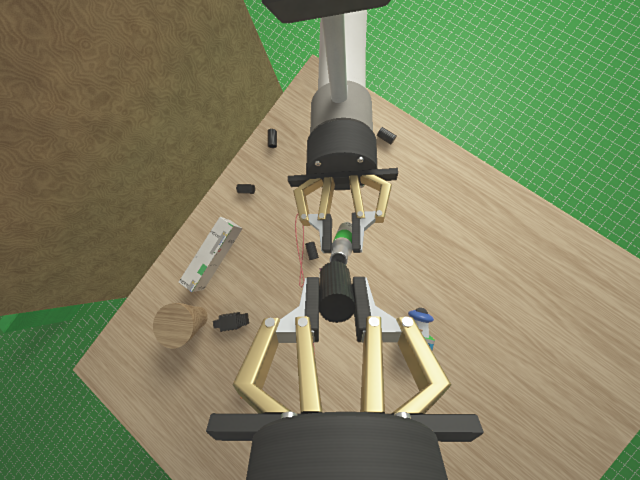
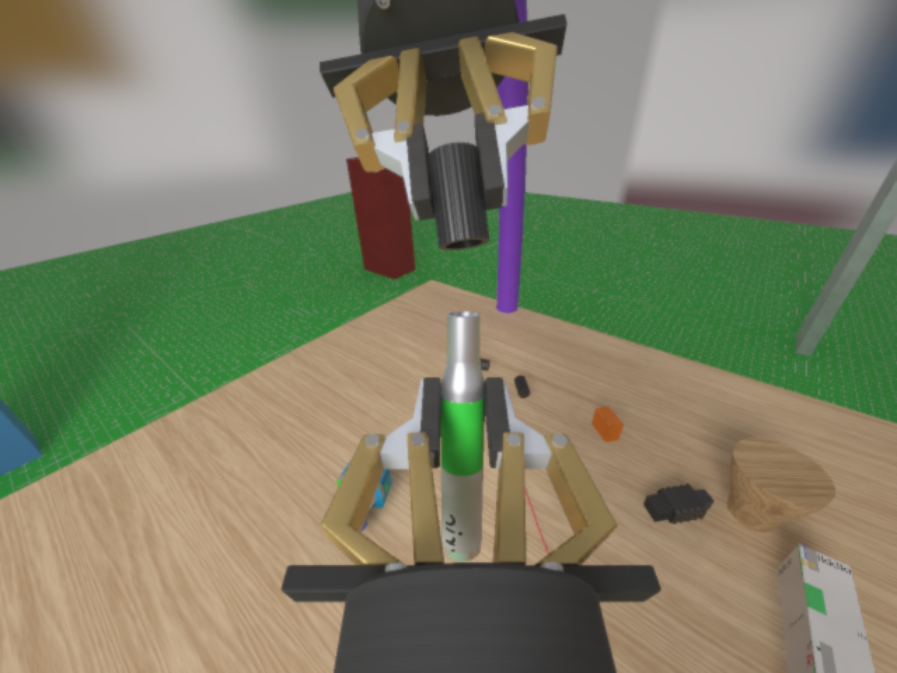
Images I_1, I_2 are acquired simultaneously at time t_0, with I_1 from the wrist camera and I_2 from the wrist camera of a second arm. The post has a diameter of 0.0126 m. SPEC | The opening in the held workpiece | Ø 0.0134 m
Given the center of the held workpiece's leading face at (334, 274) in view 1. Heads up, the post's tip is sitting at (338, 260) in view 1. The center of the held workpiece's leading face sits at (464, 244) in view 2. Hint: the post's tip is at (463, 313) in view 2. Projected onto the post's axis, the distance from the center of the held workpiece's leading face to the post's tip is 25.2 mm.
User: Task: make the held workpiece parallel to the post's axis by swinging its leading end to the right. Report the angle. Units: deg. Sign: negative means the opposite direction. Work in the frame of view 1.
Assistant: +10

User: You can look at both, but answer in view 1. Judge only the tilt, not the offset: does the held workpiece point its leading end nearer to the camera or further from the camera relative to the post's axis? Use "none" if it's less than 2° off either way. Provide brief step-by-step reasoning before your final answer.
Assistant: Leading end at (334, 274)
30 mm back along its center line: (336, 306)
If it were straight, that would be at (328, 297)
The difference has a component of 7.2 px further from the camera
At about 1.8 px/mm, that's 7.2 / 1.8 = 4.0 mm
Its rear end leans asin(4.0 / 30) = 8° that way, so its leading end points nearer to the camera
=> Nearer
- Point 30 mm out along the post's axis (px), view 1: (333, 277)
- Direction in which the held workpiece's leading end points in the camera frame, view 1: [0.01, -0.42, 0.91]
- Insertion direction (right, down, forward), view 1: [0.16, -0.25, 0.96]
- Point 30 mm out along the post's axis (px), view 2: (464, 230)
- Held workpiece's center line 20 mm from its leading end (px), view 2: (457, 188)
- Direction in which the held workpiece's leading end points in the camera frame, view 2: [0.13, 0.99, 0.04]
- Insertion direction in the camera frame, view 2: [0.00, 0.98, 0.22]
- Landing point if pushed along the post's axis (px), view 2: (463, 313)
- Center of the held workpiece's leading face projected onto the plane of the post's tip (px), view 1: (338, 260)

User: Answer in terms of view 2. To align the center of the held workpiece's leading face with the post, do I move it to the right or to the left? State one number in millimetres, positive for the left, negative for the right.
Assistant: 0.0
